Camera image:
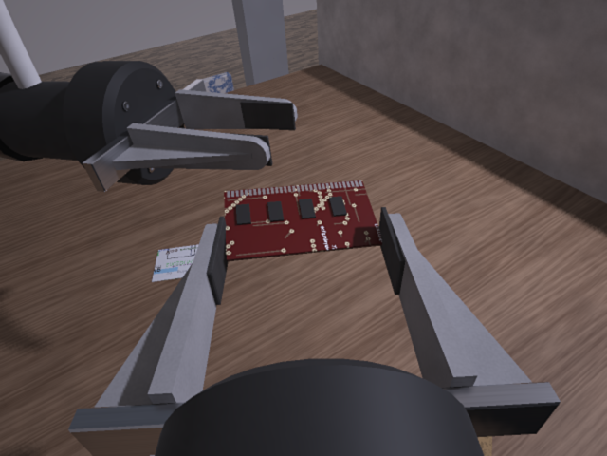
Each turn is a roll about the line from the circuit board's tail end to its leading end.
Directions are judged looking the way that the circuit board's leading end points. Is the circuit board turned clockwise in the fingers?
yes
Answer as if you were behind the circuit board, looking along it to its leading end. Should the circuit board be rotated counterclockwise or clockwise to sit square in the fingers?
counterclockwise
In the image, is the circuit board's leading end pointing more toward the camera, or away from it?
away
